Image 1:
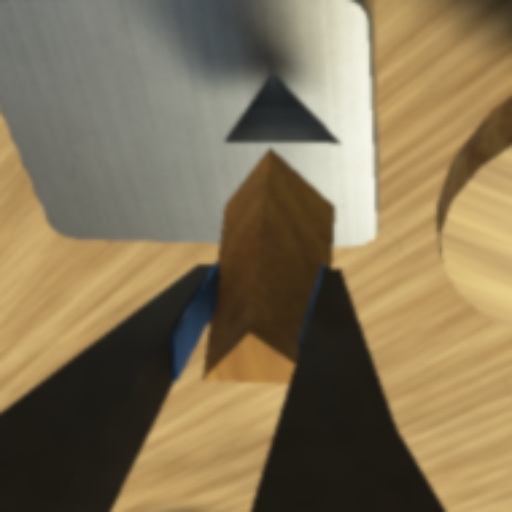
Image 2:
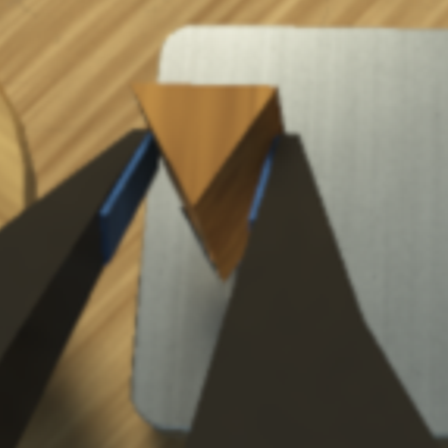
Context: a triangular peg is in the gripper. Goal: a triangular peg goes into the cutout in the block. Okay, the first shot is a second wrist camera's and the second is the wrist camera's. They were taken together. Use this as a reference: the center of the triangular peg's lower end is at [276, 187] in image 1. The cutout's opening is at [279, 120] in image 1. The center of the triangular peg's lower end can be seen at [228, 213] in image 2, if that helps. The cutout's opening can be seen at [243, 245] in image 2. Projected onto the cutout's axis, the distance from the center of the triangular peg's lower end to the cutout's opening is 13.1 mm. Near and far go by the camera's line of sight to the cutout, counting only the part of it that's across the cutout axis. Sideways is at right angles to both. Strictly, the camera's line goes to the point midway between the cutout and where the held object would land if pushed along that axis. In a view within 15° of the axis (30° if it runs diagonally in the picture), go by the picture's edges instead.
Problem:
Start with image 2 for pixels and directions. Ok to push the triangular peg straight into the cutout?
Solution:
No. Shift the triangular peg 1 mm nearer to the camera. Then guide it straight in.
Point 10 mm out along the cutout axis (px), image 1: [273, 168]
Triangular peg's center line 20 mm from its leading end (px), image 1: [265, 299]
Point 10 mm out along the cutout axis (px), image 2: [236, 224]
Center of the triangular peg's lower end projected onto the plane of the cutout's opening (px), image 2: [238, 240]
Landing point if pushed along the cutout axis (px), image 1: [284, 123]

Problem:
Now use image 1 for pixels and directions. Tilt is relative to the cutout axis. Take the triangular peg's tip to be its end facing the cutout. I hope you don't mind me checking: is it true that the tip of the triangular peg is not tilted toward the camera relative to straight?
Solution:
No
